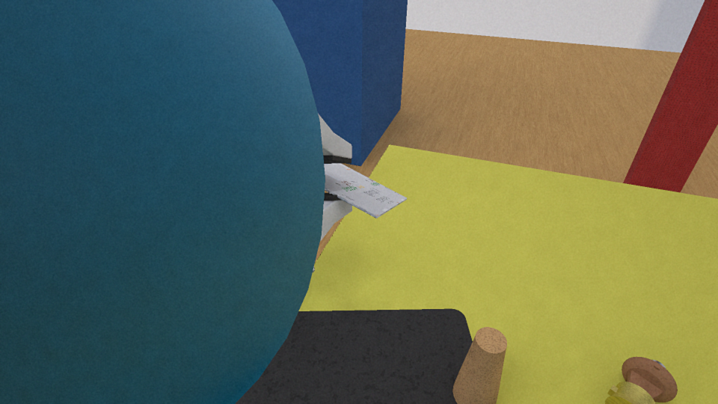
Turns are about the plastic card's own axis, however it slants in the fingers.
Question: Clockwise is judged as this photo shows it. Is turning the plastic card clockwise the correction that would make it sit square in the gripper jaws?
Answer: no

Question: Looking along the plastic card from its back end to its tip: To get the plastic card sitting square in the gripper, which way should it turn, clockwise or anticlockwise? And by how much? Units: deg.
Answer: anticlockwise, 28°

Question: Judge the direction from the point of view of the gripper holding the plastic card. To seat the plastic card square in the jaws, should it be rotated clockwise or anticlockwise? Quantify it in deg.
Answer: anticlockwise, 28°

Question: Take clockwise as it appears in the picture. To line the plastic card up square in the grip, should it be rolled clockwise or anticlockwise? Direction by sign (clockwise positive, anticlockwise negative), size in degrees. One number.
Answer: -28
